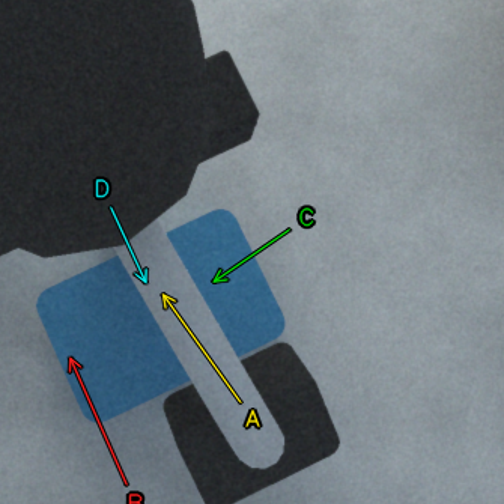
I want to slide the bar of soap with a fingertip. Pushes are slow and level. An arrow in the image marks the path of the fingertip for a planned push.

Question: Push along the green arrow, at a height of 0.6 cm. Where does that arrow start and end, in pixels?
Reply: From (289, 229) to (214, 281)

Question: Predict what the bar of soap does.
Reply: It slides along with almost no turn.
